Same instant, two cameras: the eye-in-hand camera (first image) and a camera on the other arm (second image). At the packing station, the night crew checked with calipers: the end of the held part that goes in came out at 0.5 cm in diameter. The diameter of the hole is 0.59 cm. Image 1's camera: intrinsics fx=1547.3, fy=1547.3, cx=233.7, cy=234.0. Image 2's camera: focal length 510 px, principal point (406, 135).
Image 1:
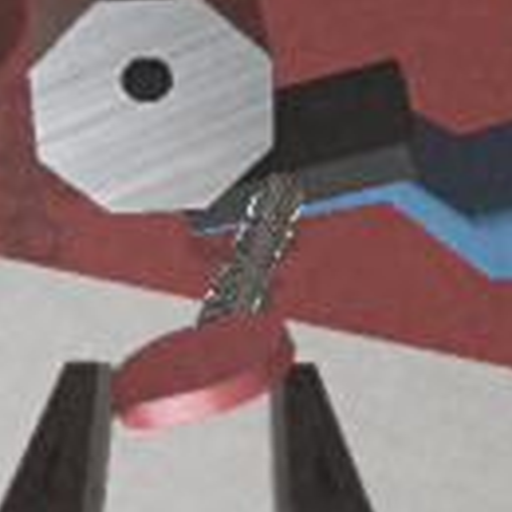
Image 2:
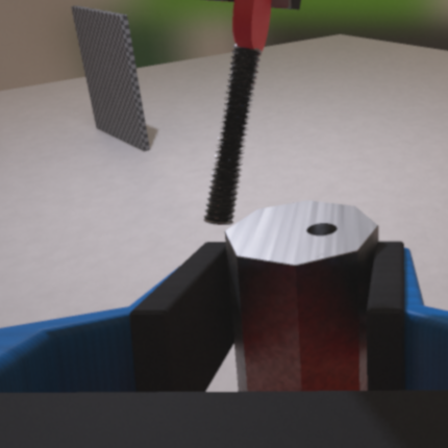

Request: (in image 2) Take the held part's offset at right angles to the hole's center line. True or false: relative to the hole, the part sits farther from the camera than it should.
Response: False

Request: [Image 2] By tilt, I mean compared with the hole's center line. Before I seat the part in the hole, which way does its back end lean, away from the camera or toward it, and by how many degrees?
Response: Away from the camera, by 14 degrees.

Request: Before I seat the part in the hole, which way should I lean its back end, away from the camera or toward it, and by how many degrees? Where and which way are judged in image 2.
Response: Toward the camera, by 14 degrees.

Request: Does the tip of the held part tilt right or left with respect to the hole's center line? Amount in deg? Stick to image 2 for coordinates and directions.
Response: 12 degrees left

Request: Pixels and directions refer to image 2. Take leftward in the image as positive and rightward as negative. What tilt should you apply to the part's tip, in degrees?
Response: -12°
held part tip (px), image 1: (282, 193)
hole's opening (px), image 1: (147, 79)
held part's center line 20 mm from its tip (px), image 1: (241, 282)
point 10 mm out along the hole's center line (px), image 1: (149, 122)
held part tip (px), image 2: (218, 222)
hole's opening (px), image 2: (321, 229)
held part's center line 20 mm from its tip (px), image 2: (237, 105)
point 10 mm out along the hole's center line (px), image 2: (320, 180)
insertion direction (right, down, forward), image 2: [-0.01, 0.97, 0.25]
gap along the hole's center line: 6 mm
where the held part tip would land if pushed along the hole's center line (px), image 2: (221, 254)
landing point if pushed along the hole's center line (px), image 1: (277, 166)

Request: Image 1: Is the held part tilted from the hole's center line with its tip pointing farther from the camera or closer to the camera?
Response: farther

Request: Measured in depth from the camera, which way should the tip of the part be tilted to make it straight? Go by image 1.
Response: Toward the camera
